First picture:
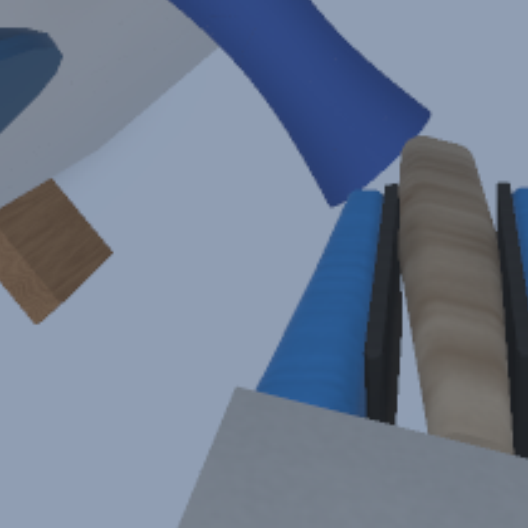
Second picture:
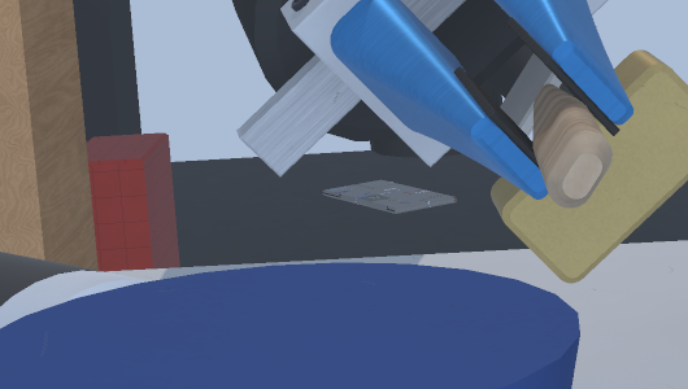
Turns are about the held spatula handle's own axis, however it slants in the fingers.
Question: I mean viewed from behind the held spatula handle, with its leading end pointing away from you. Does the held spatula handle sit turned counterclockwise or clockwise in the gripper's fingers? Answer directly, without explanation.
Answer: Clockwise
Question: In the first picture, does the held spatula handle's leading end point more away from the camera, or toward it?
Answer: Away
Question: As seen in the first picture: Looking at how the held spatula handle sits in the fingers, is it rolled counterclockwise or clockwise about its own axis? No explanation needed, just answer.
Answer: Clockwise
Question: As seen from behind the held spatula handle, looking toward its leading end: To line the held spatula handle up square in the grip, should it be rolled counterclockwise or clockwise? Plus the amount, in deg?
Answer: Counterclockwise, 15°
